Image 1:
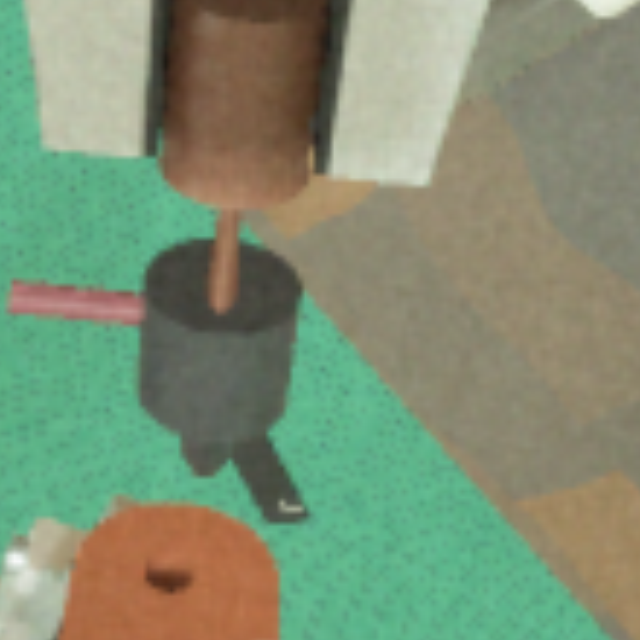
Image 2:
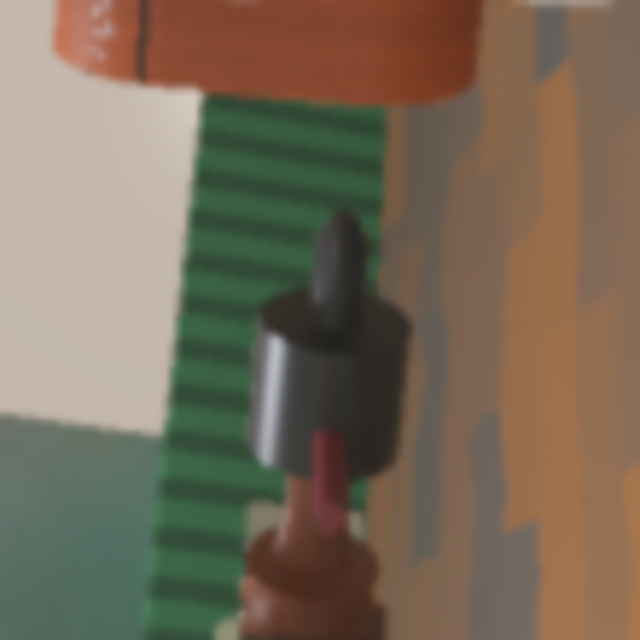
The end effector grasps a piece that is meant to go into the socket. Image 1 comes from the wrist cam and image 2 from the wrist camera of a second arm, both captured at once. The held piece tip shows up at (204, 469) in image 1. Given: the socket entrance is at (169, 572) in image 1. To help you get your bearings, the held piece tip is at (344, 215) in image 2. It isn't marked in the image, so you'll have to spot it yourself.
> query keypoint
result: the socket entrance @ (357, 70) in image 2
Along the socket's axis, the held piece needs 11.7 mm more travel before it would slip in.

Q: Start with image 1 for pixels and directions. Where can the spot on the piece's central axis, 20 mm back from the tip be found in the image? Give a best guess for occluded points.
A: (224, 268)
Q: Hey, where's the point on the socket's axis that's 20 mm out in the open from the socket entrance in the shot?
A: (185, 390)
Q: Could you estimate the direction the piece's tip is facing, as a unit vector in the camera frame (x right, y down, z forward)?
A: [-0.07, 0.83, 0.55]
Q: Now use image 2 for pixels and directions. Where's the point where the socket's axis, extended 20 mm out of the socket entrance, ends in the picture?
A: (332, 330)
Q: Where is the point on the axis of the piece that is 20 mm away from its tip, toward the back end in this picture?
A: (321, 459)
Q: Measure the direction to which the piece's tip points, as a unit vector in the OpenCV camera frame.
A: [0.08, -0.97, -0.25]
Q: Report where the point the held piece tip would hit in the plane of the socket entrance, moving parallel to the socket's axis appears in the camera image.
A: (359, 62)
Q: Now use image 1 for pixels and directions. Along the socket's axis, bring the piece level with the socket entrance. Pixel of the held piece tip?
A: (194, 572)
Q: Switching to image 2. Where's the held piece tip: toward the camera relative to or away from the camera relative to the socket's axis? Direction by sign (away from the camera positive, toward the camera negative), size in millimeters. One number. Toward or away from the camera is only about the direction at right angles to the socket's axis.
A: +2.0
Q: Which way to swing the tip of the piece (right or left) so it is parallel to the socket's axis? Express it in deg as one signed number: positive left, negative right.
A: 0
